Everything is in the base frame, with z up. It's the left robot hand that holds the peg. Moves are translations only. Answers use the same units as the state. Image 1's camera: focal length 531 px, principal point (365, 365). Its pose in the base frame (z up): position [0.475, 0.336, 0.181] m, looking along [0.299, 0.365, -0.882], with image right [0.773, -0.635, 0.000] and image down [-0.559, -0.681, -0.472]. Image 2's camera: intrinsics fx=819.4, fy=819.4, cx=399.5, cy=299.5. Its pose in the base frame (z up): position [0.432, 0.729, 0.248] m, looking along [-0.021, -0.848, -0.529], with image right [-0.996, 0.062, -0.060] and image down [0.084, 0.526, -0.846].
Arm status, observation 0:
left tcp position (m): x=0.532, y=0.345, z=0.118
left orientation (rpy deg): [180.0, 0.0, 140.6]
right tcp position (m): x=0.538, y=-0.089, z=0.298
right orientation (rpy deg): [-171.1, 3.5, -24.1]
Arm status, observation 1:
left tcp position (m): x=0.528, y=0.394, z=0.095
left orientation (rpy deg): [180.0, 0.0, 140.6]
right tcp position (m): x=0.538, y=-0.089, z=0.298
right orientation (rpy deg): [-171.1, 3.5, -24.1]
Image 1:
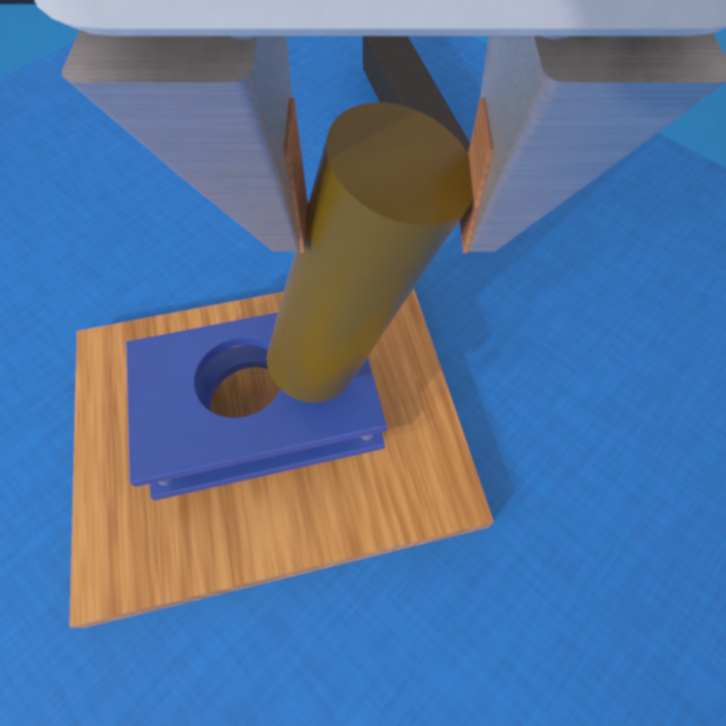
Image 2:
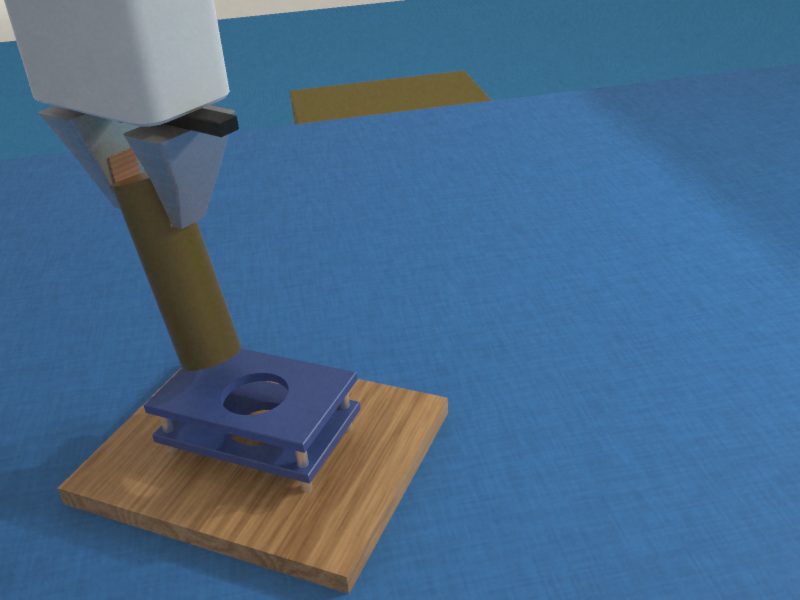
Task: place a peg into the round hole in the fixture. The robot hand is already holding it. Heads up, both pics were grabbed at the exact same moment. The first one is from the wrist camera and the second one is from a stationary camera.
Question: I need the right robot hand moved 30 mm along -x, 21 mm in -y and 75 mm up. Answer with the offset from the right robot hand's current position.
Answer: x=-0.030, y=-0.021, z=0.075
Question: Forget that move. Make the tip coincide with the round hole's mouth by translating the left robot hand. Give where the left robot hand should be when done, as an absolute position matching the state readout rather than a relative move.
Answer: x=0.508, y=0.411, z=0.084
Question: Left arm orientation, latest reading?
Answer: [180.0, 0.0, 140.6]
